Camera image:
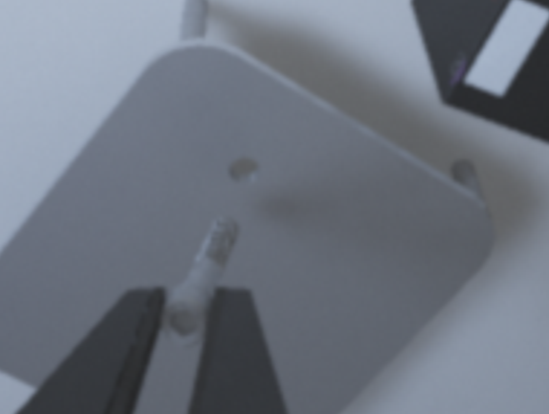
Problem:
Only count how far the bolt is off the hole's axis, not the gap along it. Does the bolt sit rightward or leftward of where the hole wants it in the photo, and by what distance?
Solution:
Leftward, 3.4 mm

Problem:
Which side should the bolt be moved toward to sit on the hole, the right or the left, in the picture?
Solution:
right

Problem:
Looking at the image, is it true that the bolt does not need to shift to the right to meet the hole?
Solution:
No

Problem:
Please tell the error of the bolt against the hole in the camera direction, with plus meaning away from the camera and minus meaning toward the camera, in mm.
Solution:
+4.4 mm

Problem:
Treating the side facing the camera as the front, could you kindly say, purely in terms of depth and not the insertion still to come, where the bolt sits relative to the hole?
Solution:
Behind it

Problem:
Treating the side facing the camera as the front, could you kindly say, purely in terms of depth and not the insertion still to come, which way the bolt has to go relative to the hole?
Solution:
Toward the front

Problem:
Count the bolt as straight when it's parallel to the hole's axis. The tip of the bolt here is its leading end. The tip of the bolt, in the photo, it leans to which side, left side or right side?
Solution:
right

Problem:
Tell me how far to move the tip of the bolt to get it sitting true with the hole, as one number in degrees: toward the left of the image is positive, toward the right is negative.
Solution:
10°

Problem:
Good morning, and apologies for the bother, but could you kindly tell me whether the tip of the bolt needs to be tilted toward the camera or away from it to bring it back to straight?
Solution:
Toward
